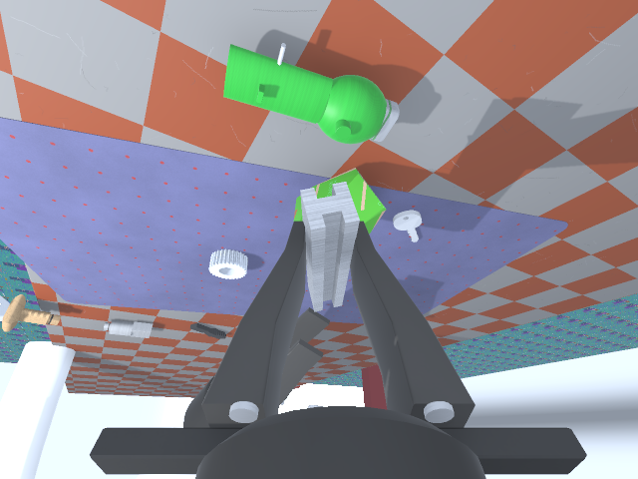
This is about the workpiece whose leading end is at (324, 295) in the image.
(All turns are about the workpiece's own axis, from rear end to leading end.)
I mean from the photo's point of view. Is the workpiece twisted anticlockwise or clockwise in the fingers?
anticlockwise

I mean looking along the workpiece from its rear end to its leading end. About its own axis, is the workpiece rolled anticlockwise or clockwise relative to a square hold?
anticlockwise

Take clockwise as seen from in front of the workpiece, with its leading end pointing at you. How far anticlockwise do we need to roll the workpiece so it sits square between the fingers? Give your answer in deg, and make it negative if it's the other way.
14
